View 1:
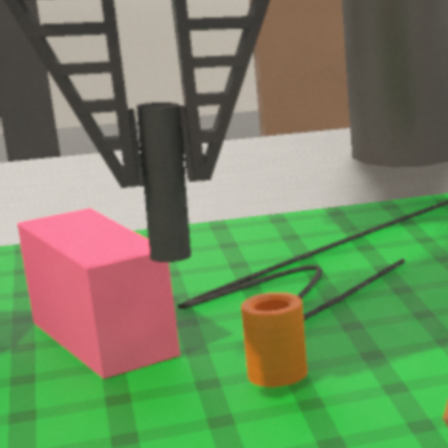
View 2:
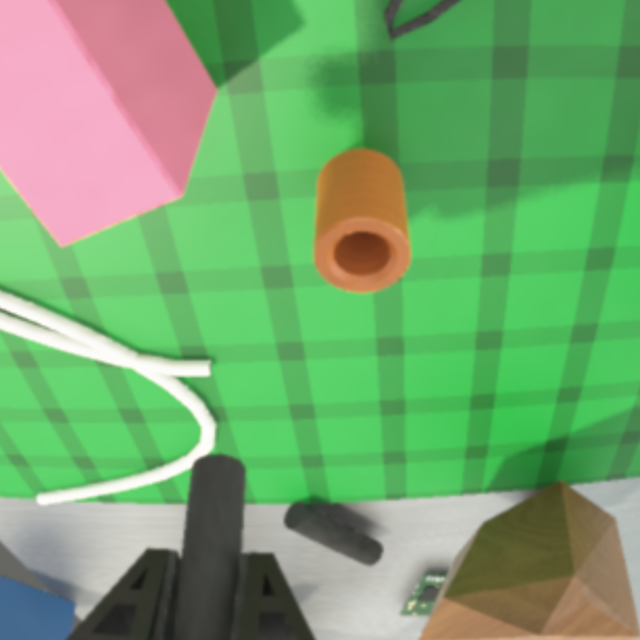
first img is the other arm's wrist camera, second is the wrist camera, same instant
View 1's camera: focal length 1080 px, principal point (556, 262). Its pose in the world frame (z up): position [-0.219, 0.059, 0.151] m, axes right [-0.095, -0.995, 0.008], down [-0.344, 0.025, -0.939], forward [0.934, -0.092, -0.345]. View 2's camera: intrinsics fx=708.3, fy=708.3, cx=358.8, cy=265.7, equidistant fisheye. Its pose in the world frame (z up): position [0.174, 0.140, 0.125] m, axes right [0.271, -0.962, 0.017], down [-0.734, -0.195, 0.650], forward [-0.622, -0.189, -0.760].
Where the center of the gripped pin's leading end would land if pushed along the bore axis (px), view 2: (233, 360)
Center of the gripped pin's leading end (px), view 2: (218, 469)
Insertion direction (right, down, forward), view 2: [-0.02, -0.65, 0.76]
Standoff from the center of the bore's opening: 28.0 mm

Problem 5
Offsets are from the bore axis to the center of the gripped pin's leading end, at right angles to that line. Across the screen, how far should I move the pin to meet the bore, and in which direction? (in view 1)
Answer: 25.9 mm to the right

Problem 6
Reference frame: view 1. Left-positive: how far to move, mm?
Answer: -25.9 mm
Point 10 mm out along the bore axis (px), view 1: (268, 272)
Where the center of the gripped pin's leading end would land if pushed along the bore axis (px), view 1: (182, 352)
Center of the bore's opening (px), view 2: (362, 258)
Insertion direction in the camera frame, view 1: [-0.01, 0.94, 0.35]
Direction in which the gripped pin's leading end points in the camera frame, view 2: [-0.05, -0.62, 0.78]
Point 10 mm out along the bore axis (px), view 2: (363, 294)

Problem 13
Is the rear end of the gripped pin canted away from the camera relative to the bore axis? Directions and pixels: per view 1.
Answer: Yes

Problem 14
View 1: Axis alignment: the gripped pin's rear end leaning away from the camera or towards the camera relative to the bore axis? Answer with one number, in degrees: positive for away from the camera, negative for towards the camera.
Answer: 2
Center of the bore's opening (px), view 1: (271, 302)
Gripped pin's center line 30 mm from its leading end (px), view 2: (207, 614)

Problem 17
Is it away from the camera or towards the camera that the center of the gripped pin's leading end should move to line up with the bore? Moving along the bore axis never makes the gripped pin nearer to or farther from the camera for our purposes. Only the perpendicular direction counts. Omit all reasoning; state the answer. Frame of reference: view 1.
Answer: Away

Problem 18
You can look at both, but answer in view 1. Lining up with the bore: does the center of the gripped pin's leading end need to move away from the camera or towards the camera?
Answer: Away

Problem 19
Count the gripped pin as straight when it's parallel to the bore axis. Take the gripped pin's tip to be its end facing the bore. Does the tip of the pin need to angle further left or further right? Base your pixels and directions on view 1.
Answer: Further right

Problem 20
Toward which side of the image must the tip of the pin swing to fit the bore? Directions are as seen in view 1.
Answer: Right
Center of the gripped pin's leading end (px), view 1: (170, 256)
